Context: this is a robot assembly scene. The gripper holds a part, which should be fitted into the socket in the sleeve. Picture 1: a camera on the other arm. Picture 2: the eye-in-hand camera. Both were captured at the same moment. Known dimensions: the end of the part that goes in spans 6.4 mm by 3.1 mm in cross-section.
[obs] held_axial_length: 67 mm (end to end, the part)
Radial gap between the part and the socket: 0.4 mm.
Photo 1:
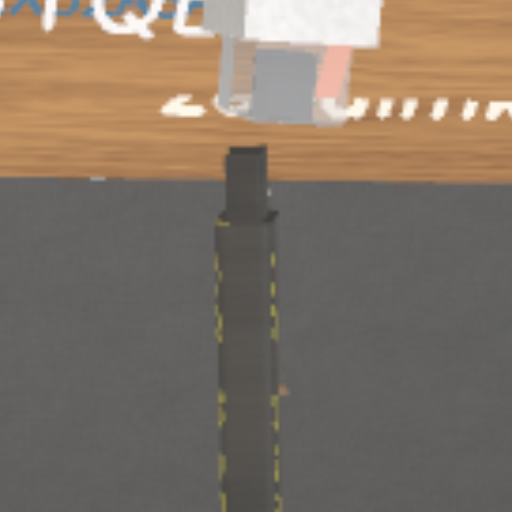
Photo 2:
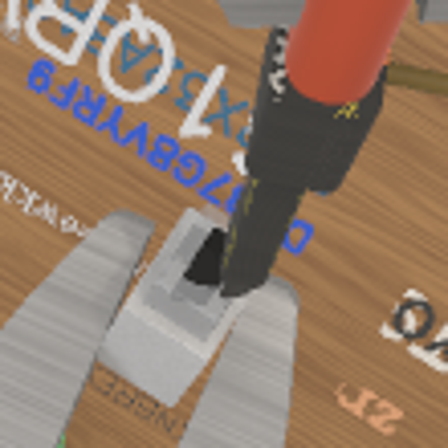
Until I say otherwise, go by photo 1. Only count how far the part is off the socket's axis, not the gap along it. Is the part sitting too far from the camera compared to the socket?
No
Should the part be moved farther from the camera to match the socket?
Yes
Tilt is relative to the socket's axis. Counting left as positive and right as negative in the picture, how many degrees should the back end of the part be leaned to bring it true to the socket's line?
6°
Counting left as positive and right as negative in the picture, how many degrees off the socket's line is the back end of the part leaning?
-6°
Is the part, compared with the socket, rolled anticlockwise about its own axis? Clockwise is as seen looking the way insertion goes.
yes
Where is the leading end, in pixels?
(245, 150)
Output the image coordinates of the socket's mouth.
(278, 118)
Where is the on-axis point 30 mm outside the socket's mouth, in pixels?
(247, 472)
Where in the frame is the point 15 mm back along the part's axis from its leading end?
(249, 330)
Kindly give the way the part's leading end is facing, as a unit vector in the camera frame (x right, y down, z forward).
[-0.04, -0.99, -0.14]
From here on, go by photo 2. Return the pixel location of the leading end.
(238, 274)
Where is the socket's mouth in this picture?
(213, 260)
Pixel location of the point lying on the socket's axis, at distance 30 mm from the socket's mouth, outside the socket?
(295, 141)
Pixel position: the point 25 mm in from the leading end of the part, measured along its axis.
(283, 161)
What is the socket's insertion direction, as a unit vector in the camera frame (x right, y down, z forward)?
[-0.14, 0.35, 0.92]
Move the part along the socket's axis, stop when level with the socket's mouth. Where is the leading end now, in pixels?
(231, 283)
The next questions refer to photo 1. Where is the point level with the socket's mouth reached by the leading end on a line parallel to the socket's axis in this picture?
(248, 117)
